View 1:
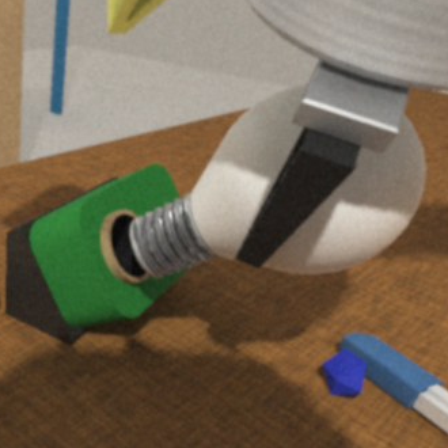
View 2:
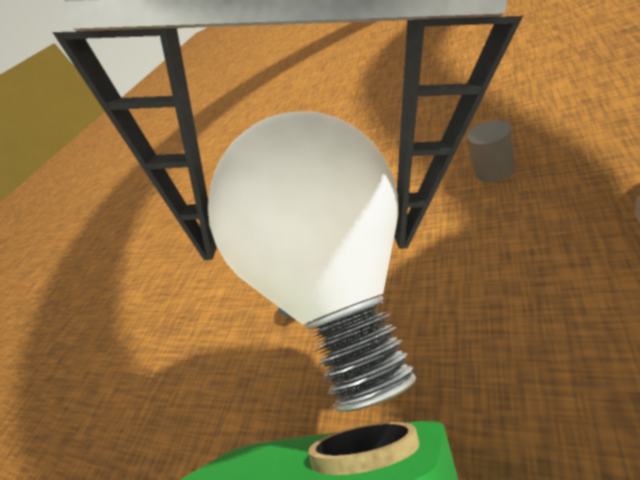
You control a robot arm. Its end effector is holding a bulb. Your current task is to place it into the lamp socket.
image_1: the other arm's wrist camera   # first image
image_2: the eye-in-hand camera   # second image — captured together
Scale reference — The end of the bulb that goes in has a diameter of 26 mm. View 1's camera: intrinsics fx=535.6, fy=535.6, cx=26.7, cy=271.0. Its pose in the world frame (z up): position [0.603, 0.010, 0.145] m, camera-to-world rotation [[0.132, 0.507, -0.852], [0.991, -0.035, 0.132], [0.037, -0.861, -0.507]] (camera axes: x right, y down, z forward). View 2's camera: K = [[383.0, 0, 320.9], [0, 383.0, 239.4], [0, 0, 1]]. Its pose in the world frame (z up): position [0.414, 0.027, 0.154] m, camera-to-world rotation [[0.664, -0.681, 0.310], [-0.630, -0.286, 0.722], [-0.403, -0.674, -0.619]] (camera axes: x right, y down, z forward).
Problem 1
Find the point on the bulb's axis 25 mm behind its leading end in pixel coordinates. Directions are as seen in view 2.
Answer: (344, 312)
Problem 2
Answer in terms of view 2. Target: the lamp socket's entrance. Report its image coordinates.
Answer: (361, 438)
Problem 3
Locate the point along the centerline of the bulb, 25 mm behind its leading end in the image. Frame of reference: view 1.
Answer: (206, 223)
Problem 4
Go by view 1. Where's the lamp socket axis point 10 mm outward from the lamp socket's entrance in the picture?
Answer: (152, 239)
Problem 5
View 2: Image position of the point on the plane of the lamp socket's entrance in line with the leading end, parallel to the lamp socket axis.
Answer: (384, 433)
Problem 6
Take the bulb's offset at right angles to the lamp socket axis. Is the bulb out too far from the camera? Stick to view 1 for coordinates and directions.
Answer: No
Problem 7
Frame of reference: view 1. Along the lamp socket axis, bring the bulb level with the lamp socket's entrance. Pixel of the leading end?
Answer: (125, 254)
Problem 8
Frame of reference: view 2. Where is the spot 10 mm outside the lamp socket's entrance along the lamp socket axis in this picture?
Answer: (353, 401)
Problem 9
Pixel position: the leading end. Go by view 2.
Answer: (375, 394)
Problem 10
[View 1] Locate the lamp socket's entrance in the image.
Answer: (131, 245)
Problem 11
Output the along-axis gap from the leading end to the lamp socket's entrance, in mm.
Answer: 10.5
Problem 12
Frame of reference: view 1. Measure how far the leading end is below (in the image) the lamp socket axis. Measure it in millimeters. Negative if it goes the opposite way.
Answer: 3.0
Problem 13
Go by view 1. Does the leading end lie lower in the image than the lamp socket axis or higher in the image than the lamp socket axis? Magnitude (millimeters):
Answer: 3.0 mm lower
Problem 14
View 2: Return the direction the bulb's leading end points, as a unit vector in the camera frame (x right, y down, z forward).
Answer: [0.35, 0.91, -0.22]
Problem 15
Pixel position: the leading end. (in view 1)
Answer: (147, 248)
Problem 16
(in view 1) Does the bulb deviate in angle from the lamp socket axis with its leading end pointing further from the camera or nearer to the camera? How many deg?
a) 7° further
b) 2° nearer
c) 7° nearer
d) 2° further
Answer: c
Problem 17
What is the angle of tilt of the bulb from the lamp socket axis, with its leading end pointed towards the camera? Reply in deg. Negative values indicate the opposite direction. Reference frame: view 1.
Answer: 7
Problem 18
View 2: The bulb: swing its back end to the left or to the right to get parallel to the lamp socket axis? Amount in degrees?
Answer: 9° right
